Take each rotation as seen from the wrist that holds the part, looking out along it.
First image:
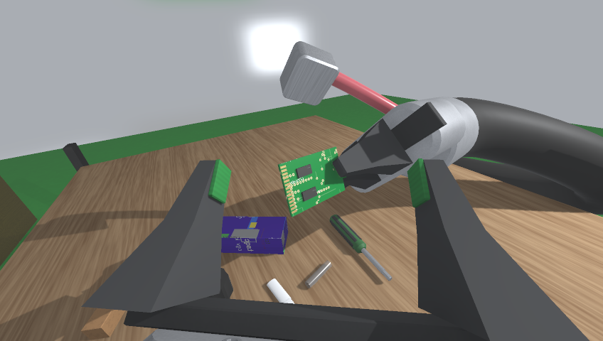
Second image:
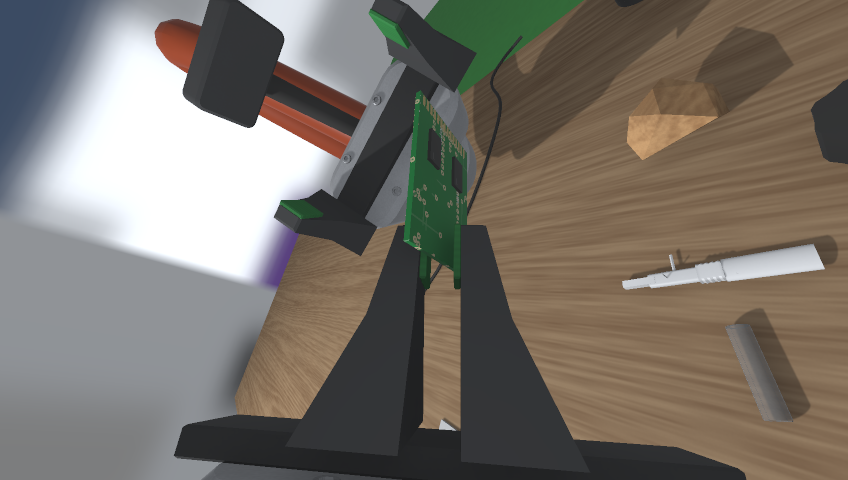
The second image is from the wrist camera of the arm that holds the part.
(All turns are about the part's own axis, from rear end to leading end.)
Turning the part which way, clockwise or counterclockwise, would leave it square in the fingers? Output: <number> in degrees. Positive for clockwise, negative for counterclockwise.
26

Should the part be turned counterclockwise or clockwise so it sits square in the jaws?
clockwise
